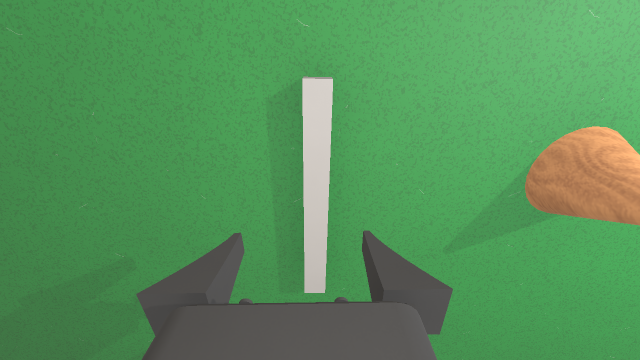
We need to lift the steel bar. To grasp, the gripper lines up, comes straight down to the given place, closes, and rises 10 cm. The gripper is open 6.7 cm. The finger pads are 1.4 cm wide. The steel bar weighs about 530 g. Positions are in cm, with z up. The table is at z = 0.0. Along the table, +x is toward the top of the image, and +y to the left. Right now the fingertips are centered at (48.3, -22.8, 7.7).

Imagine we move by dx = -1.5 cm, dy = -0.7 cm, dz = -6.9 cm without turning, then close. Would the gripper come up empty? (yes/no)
no

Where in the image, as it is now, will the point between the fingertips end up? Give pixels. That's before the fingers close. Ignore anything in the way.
(316, 201)

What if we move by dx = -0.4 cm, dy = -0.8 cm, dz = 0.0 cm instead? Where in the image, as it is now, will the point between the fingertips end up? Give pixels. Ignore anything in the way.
(316, 247)

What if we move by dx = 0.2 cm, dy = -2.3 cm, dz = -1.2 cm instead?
(341, 225)

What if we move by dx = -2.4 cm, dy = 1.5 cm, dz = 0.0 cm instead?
(278, 273)

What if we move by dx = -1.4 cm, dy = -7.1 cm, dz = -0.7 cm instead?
(421, 251)
